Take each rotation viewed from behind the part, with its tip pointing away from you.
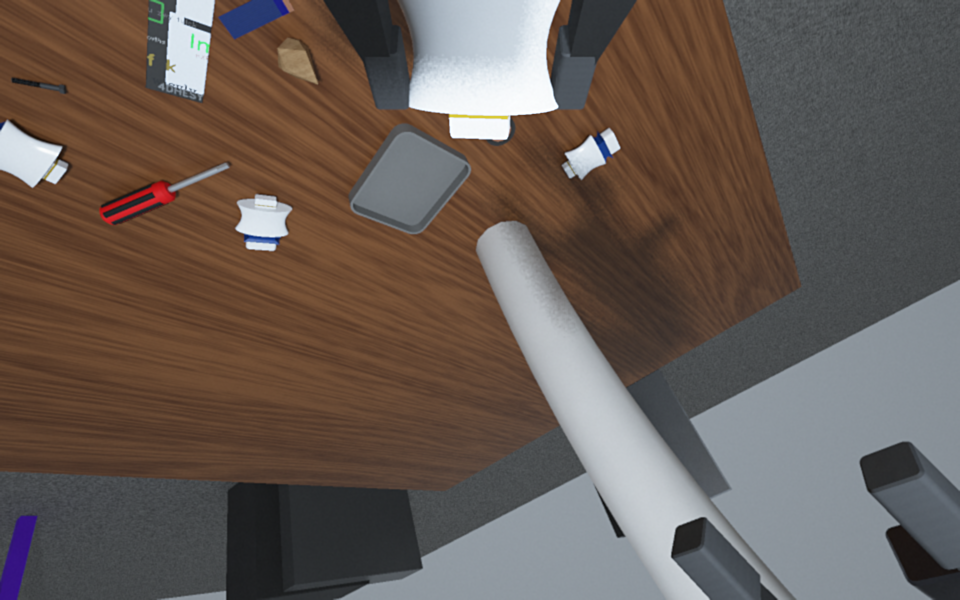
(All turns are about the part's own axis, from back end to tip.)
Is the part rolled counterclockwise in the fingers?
no
